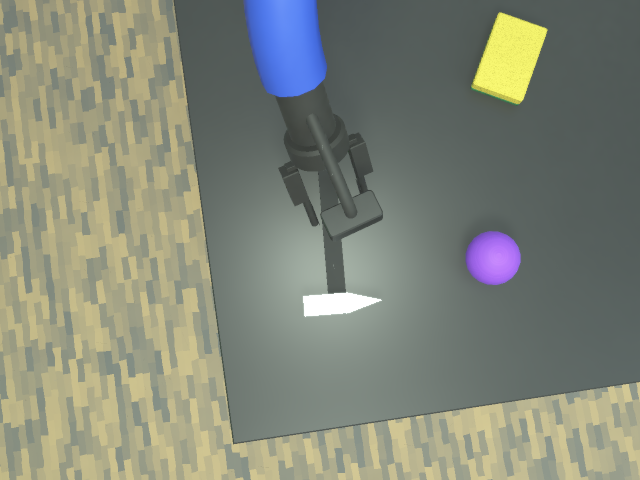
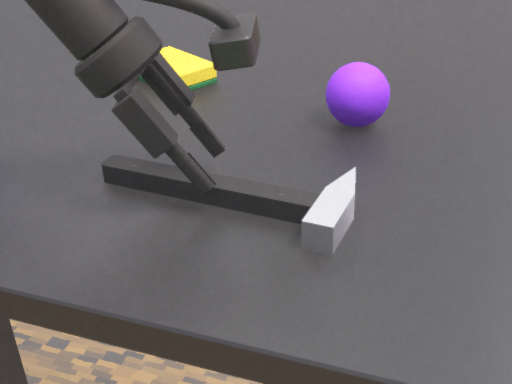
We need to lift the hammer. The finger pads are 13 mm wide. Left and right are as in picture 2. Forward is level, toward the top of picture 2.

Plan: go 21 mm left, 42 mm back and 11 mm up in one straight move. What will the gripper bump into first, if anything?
Nothing
